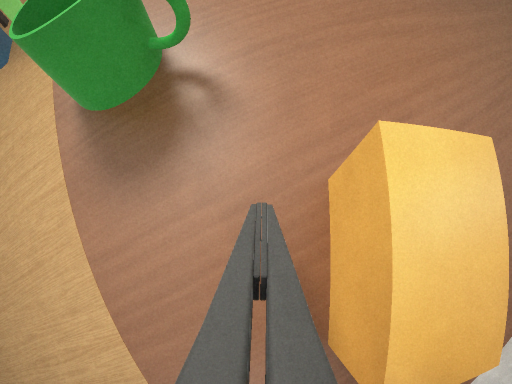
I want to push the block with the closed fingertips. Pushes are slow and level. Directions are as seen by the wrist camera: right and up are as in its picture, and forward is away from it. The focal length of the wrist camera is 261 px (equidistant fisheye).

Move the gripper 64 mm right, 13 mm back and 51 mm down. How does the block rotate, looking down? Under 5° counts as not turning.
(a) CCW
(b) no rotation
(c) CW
a
